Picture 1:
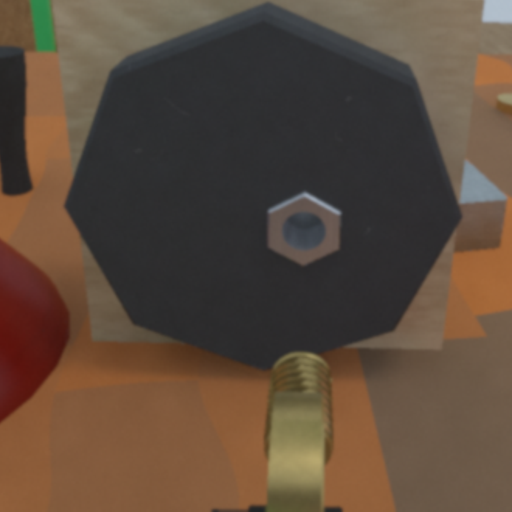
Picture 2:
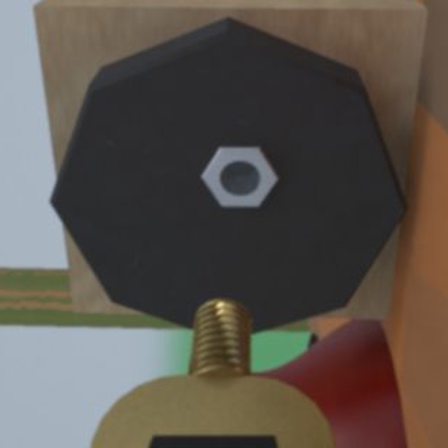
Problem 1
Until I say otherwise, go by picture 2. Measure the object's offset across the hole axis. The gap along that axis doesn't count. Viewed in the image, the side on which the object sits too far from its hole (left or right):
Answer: Left

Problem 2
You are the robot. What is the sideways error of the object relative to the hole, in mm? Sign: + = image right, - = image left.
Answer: -1.7 mm
